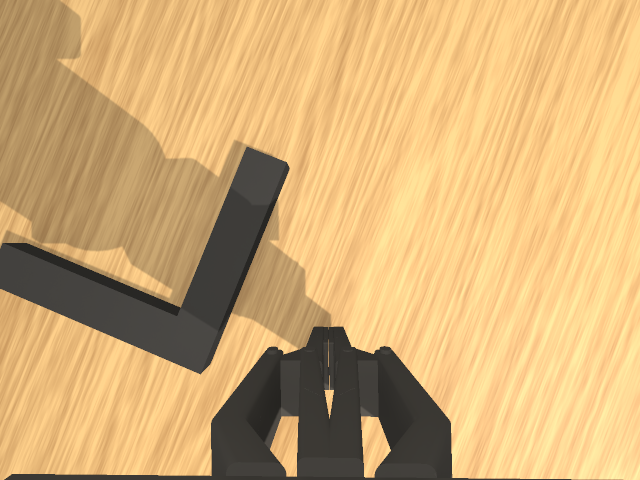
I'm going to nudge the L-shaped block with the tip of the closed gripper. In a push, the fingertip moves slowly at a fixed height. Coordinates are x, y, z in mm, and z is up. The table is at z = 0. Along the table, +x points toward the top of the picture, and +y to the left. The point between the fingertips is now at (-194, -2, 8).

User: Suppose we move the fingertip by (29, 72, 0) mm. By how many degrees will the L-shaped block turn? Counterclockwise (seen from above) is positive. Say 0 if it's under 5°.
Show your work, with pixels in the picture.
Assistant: The push goes from (328, 346) to (200, 292).
In the picture, it goes mostly left.
The center of mass is at (163, 276).
The push's line passes through the center of mass.
Pushing left, through the center of mass, slides it with almost no turn.
Answer: 0

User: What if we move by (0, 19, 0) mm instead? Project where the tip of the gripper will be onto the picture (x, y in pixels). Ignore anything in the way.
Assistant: (294, 345)
